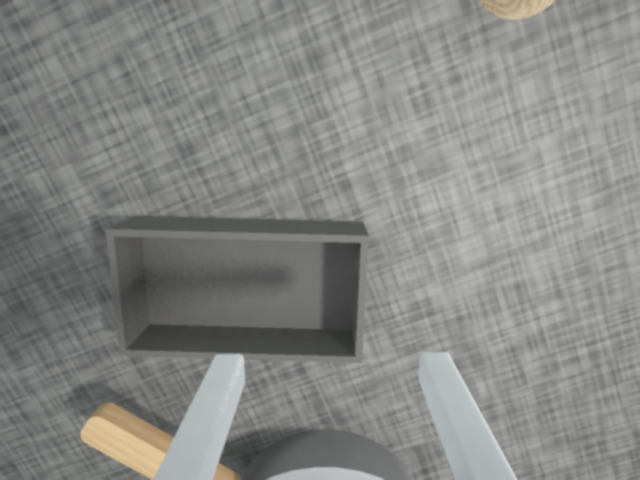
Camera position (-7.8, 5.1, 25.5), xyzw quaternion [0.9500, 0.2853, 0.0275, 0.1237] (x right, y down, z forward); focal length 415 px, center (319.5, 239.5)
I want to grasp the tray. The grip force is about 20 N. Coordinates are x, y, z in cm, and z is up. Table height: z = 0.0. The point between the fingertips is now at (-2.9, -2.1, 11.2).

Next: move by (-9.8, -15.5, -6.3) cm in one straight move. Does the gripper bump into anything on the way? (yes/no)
no

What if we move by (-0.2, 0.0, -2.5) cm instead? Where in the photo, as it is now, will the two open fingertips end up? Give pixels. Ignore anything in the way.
(252, 334) and (402, 332)
